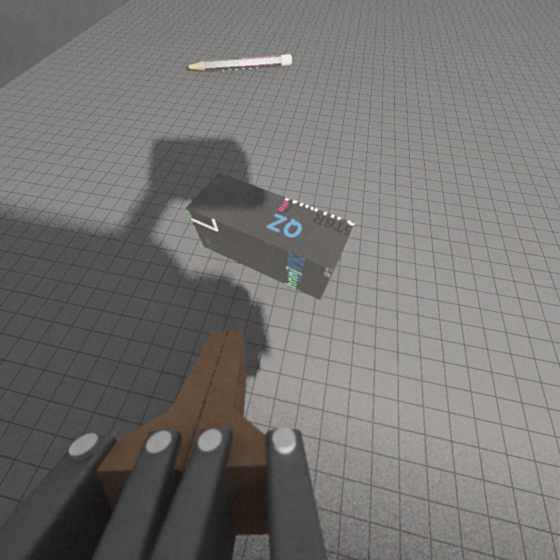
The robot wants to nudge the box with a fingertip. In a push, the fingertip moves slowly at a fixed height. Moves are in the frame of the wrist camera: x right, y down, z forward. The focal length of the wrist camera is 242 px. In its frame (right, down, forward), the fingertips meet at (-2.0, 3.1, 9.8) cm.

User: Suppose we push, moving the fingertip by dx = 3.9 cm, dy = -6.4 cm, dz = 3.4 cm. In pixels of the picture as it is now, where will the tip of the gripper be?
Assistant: (314, 219)

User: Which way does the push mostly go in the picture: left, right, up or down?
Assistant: up

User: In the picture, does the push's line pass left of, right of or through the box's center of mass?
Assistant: Right of it

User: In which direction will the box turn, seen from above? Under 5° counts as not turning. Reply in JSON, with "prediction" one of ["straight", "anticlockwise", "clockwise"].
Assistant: {"prediction": "anticlockwise"}

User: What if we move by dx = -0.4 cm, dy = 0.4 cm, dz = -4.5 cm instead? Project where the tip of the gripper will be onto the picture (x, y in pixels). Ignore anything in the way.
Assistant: (170, 436)
